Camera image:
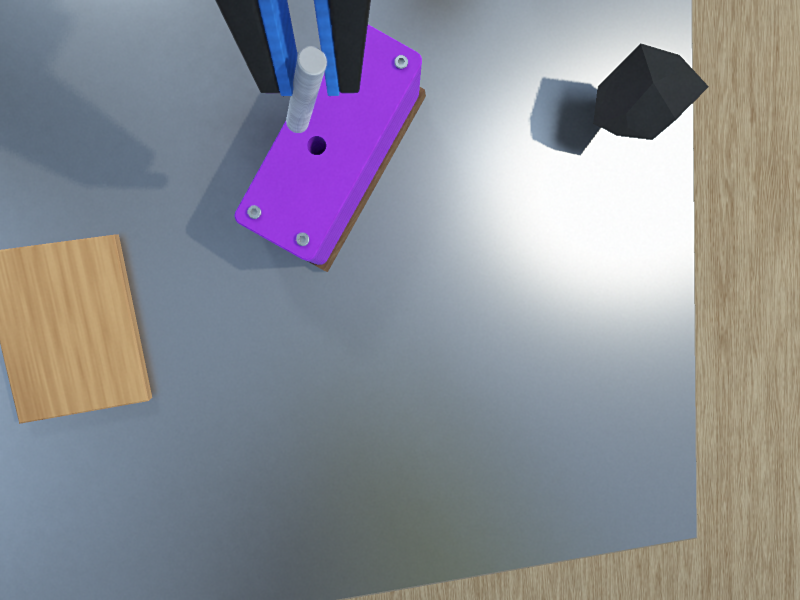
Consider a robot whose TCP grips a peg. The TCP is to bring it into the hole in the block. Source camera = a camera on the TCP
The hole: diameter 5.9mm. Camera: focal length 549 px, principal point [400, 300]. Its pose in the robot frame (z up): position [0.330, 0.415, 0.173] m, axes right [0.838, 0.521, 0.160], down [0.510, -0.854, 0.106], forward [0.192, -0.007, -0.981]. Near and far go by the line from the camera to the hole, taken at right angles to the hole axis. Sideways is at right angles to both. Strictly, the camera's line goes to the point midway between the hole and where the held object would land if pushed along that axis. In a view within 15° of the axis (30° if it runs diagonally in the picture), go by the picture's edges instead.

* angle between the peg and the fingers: 30 degrees
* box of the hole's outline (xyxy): [307, 136, 326, 155]

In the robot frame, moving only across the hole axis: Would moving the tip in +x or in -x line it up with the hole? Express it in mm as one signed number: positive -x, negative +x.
+2.5
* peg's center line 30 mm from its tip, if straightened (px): [267, 73]
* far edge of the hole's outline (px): [311, 137]
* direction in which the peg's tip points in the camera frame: [-0.26, 0.02, 0.96]

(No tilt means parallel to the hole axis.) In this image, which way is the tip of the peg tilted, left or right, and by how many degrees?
Left, 14 degrees

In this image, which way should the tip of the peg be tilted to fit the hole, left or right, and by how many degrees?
Right, 14 degrees
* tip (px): [297, 122]

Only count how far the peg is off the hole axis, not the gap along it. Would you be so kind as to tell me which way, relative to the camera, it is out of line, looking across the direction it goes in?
Toward the camera

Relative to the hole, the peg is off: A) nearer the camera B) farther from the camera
A

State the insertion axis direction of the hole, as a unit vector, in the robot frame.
[0.18, 0.01, -0.98]
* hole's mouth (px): [316, 145]
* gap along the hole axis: 35.4 mm
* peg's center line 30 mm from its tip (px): [310, 69]

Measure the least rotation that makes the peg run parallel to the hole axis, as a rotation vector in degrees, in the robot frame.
[10, -12, 2]

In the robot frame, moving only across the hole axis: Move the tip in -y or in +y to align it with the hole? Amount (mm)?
+y, 2.9 mm
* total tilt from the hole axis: 15 degrees
